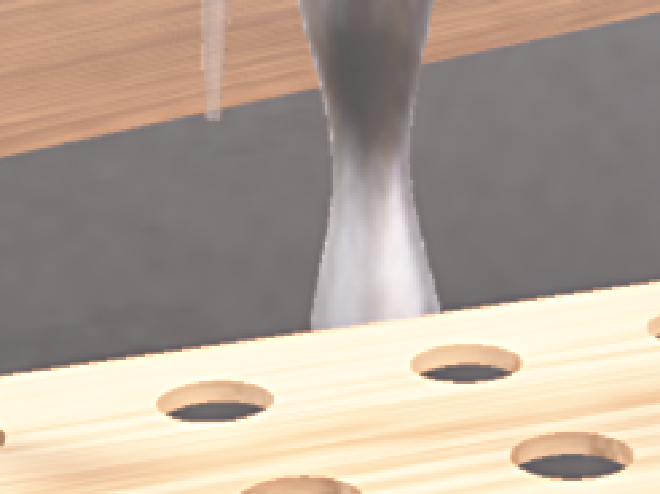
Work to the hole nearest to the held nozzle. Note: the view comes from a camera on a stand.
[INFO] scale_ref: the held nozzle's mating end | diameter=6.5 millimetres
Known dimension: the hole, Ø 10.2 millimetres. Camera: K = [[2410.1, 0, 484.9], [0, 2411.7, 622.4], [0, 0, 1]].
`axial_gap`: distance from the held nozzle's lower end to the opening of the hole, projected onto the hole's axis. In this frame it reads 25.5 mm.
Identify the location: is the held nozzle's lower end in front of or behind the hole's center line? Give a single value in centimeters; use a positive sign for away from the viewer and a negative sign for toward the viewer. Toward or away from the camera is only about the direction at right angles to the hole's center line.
-0.38

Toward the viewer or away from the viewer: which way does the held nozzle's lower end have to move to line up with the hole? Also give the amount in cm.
0.38 cm away

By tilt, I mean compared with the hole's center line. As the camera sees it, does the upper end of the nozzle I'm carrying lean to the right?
Yes

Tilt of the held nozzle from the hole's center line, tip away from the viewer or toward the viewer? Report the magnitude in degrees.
9° toward

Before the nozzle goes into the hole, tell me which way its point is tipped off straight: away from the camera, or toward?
Toward

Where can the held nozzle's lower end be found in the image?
(212, 119)

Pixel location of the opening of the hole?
(215, 401)

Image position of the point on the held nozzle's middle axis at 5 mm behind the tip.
(214, 55)

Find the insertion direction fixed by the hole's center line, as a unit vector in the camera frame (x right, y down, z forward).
[0.01, 0.89, 0.45]

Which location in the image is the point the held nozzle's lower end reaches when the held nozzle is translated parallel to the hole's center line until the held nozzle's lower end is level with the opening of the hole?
(230, 416)

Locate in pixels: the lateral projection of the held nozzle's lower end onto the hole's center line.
(196, 107)
